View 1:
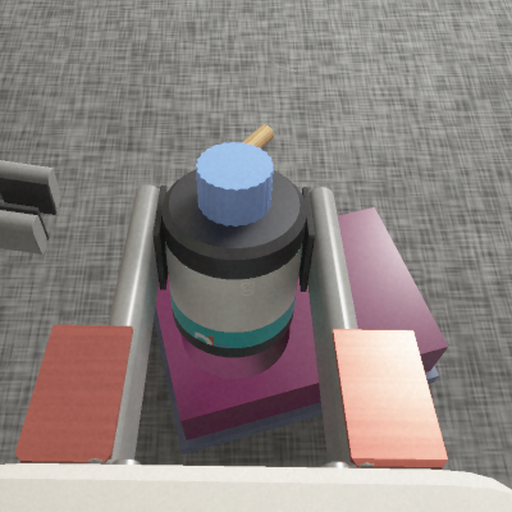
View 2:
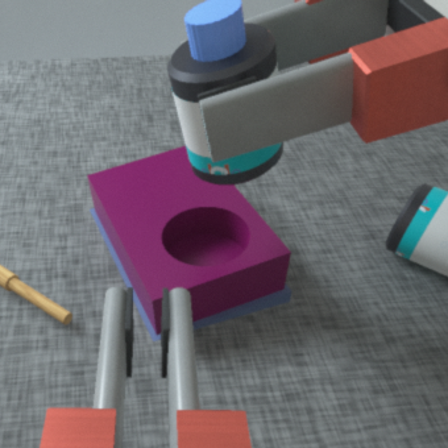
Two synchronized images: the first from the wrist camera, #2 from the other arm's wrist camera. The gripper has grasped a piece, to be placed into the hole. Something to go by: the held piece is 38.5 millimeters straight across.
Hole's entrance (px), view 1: [235, 325]
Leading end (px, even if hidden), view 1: [232, 309]
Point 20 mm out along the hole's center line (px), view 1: [234, 301]
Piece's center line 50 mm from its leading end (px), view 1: [234, 190]
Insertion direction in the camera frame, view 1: [0.02, 0.59, 0.81]
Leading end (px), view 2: [236, 158]
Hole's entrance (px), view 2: [205, 234]
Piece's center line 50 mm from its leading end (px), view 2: [216, 36]
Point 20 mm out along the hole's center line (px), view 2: [205, 201]
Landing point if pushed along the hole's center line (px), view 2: [232, 231]
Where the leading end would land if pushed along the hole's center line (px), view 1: [234, 357]
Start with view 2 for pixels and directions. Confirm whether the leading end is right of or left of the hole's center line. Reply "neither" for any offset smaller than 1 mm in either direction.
Right
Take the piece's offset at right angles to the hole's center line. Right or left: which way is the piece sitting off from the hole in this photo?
right
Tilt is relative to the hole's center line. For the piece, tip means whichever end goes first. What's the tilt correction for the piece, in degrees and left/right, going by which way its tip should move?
10.7° left
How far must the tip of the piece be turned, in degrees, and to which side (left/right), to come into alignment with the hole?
10.7 degrees, left
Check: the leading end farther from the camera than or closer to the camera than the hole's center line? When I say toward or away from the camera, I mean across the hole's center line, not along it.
Farther
